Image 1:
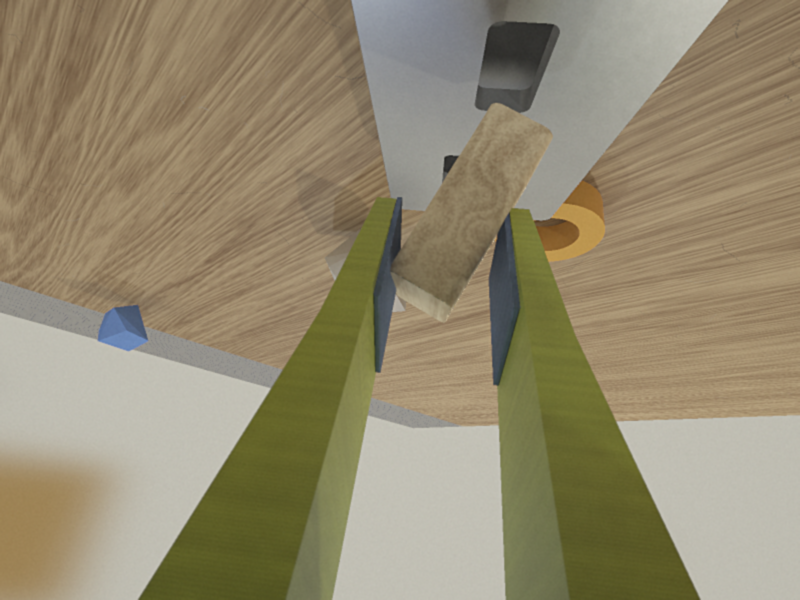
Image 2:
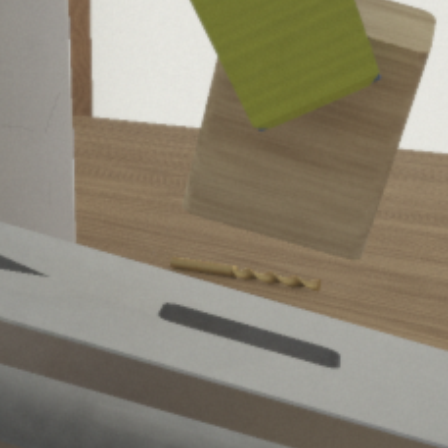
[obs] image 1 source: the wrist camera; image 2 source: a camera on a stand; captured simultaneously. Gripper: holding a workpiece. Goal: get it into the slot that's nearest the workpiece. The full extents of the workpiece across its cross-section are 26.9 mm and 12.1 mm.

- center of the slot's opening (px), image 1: (511, 73)
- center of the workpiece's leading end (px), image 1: (509, 153)
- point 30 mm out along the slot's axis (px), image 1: (501, 212)
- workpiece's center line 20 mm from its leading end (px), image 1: (457, 237)
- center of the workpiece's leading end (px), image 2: (276, 214)
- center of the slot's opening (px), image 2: (250, 335)
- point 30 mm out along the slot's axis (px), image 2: (307, 137)
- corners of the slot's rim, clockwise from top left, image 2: (165, 300), (340, 351), (340, 371), (155, 317)
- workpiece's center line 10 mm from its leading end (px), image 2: (293, 157)
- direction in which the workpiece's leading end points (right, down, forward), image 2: [-0.22, 0.74, 0.64]
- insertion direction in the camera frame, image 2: [-0.27, 0.93, 0.25]
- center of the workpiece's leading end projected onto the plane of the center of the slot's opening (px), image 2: (243, 332)
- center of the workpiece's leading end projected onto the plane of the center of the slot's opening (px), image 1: (515, 70)
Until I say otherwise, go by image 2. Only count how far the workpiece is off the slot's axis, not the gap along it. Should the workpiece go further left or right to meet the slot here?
right
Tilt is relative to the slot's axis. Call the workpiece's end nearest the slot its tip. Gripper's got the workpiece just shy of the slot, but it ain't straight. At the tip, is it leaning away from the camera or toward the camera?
Away
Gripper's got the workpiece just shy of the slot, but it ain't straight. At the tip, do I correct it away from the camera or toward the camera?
Toward
